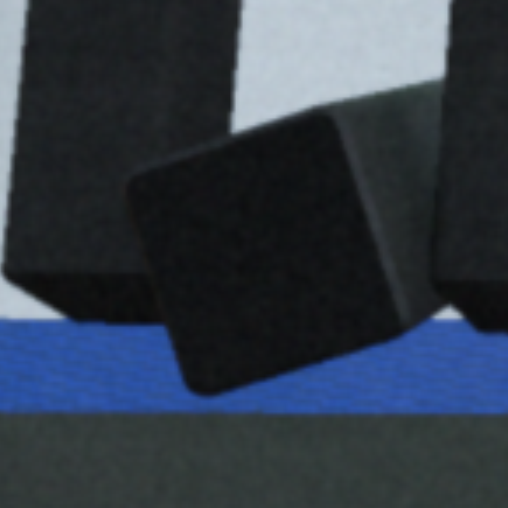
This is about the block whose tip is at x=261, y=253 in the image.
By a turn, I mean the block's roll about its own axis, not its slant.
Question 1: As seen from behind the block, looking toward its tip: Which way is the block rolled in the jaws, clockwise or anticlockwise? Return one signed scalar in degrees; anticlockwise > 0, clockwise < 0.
-18
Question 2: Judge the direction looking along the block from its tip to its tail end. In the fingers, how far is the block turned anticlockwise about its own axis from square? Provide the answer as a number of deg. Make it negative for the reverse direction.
18
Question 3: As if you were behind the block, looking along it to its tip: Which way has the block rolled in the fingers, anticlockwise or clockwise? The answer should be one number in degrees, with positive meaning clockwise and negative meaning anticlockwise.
18
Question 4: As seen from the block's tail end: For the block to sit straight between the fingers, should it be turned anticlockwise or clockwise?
anticlockwise
